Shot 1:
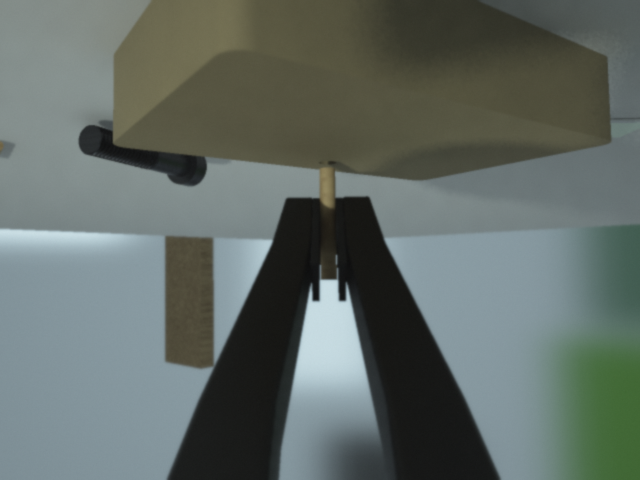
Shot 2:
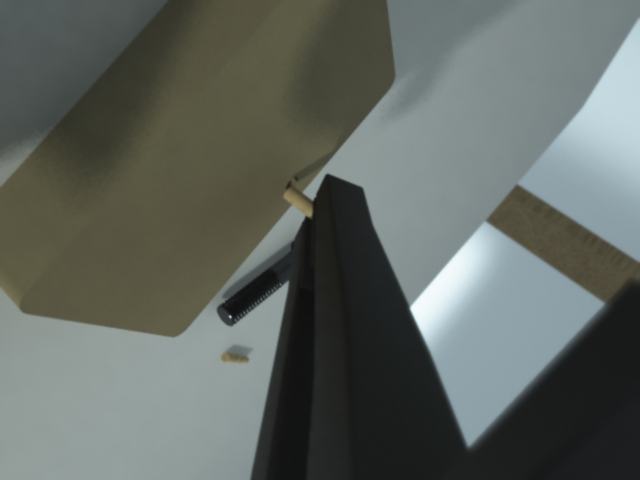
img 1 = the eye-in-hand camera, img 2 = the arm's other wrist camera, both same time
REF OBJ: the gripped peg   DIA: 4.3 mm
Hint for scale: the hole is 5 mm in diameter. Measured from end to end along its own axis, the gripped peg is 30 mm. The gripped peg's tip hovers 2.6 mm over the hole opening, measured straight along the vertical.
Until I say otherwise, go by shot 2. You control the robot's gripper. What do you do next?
Shift the gripped peg 2.4 mm toward the top of the picture and 3.9 mm to the far side. Then push it straight in.
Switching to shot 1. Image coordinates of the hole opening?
(327, 162)
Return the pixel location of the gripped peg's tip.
(327, 169)
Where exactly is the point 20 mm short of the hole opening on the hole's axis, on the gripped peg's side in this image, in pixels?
(328, 234)
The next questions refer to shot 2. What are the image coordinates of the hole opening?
(292, 183)
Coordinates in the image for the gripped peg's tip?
(289, 192)
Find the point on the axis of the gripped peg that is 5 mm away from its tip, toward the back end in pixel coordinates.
(302, 202)
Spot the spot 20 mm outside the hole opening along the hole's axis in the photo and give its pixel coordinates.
(345, 224)
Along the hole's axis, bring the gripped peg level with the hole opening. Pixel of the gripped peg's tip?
(282, 186)
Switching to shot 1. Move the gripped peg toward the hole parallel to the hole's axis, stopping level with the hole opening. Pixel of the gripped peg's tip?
(327, 159)
